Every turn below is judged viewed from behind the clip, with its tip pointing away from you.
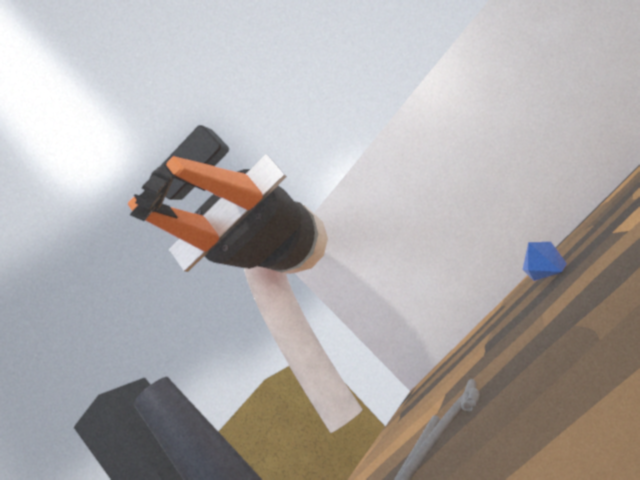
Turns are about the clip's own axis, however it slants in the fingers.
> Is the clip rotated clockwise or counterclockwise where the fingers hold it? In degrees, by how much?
Clockwise, 19°
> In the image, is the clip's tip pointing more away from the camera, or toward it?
Toward
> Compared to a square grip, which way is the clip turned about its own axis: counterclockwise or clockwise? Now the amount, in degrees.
Clockwise, 19°
